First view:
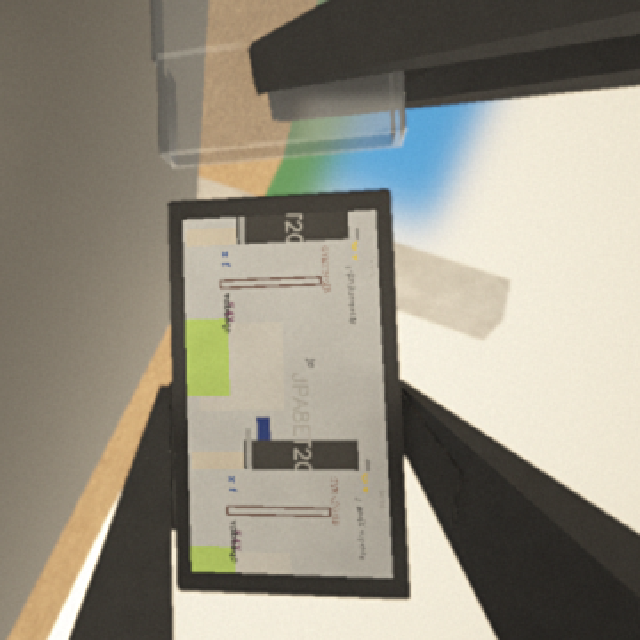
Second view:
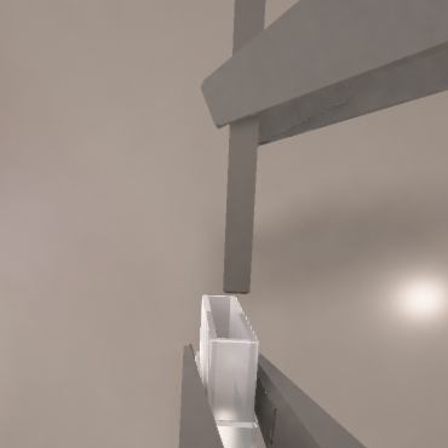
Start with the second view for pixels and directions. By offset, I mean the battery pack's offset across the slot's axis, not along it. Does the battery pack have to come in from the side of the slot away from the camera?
Yes
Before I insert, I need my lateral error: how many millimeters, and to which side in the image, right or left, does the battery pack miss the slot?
3.1 mm, right
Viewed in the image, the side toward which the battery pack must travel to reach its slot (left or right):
Left
